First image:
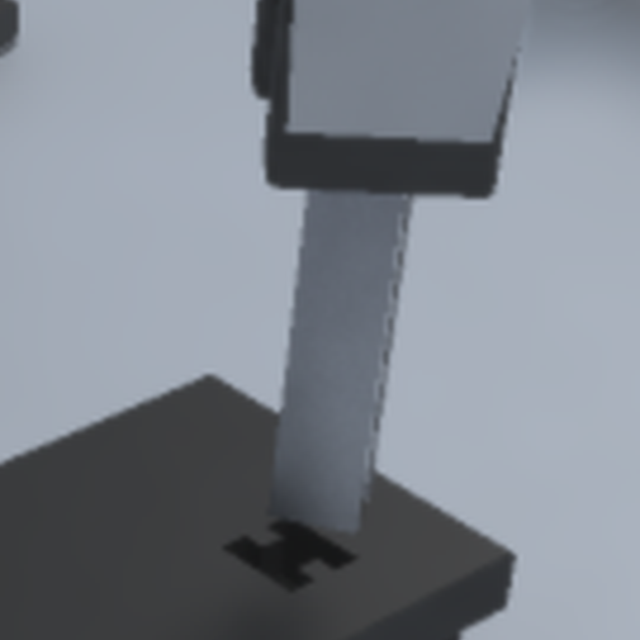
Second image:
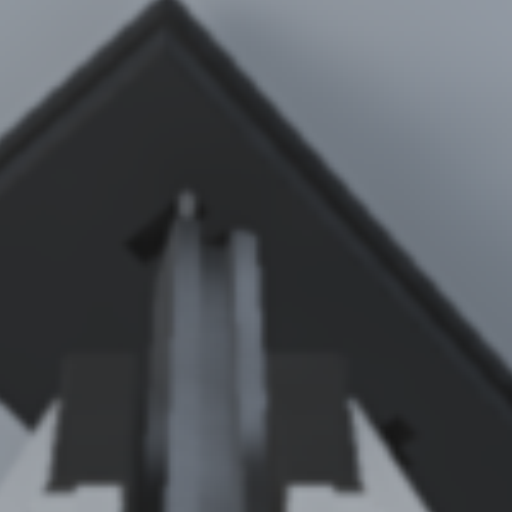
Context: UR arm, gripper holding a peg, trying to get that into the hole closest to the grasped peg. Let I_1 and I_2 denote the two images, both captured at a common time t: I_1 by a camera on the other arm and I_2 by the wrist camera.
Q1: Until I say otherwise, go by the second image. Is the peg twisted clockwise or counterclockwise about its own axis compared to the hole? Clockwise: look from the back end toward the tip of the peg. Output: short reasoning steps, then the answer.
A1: Across its tip, its midline runs from (166,250) to (243,270)
Matched to the hole, that would run from (178,232) to (231,287)
So it's rolled about 32° counterclockwise
Answer: Counterclockwise
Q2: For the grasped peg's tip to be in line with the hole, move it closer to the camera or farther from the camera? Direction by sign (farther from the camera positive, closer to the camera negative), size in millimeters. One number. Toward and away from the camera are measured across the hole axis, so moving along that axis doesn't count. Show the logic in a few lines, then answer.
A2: The second image: tip at (205,260), hole at (184,248)
The first image: tip at (320,501), hole at (289,552)
Let g be the gap along the axis, d the offset away from the second image's camera, and s the offset to the right in the second image
s ≈ 2.3 mm
In the second image it looks 1.2 mm out along the axis: 0.41 g + 0.91 d - 0.01 s = 1.2
In the first image it looks 5.3 mm out along the axis: 0.83 g - 0.06 d - 0.55 s = 5.3
Solving: g = 7.8 mm, d = -2.1 mm
Answer: 2.1
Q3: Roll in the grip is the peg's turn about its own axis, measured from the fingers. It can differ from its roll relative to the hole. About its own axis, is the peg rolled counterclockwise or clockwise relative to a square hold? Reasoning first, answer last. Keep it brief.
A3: Across its tip, its midline runs from (166,250) to (243,270)
Square in the fingers, that would run from (164,260) to (245,260)
So it's rolled about 16° clockwise
Answer: Clockwise
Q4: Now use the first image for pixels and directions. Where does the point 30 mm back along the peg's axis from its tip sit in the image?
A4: (357,225)
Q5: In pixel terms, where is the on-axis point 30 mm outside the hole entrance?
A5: (324,286)
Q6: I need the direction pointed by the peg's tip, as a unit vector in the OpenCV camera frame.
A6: [-0.07, 0.80, 0.59]
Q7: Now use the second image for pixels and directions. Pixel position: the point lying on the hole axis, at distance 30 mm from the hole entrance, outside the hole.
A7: (179,375)
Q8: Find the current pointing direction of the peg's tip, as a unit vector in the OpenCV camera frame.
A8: [0.00, -0.52, 0.85]
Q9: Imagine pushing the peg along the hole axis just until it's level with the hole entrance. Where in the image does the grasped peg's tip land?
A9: (205,231)
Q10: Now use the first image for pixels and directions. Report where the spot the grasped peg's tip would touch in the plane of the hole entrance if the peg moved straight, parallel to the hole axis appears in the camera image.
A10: (312,567)
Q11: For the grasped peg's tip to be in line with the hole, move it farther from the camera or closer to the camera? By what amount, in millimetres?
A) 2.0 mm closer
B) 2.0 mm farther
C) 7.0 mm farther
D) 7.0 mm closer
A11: B
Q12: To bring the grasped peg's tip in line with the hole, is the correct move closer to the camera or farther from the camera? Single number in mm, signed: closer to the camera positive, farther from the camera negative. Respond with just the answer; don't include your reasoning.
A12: -2.0
